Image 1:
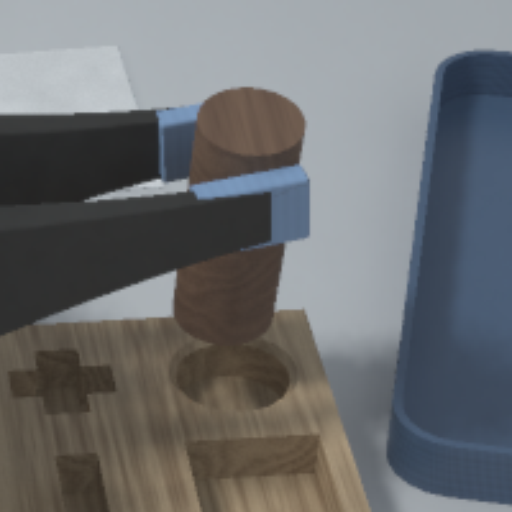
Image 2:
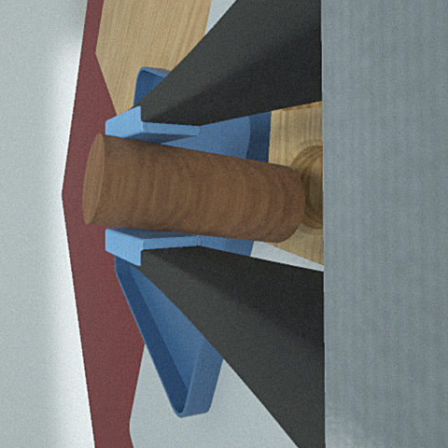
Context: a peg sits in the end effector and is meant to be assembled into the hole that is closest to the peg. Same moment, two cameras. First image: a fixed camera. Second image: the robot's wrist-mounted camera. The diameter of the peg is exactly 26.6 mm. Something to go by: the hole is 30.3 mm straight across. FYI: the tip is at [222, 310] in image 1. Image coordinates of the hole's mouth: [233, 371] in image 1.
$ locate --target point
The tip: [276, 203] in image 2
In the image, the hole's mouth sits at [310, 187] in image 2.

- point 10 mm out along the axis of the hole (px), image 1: [235, 341]
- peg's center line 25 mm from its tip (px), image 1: [233, 239]
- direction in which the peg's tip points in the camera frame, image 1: [0.03, 0.68, 0.73]
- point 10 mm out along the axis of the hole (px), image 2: [287, 187]
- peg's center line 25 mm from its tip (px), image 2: [211, 194]
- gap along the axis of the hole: 16.4 mm
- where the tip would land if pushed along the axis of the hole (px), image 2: [315, 203]
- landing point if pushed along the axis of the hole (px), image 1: [218, 360]
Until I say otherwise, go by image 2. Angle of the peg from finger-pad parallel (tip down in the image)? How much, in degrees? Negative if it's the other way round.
7
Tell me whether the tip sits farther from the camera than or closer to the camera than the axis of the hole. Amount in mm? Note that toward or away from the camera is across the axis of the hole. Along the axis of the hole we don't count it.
2.3 mm closer
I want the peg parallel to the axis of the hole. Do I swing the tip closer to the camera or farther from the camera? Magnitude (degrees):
0°
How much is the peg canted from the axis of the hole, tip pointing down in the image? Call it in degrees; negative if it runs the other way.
7
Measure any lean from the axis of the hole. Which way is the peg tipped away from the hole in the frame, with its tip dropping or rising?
dropping
